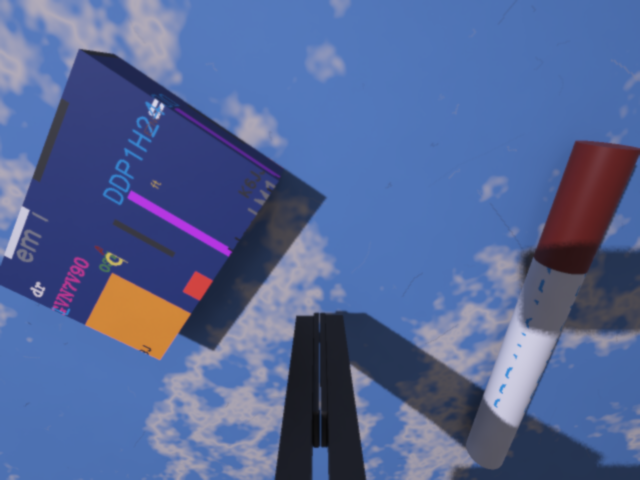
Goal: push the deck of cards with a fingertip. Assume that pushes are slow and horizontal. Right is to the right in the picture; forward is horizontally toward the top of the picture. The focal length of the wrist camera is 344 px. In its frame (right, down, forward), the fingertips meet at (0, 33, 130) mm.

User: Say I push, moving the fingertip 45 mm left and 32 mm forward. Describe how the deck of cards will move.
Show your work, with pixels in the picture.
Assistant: The push goes from (319, 328) to (187, 251).
In the picture, it goes mostly left.
The center of mass is at (140, 225).
The push's line passes through the center of mass.
Pushing left, through the center of mass, slides it with almost no turn.
Answer: It slides along with almost no turn.
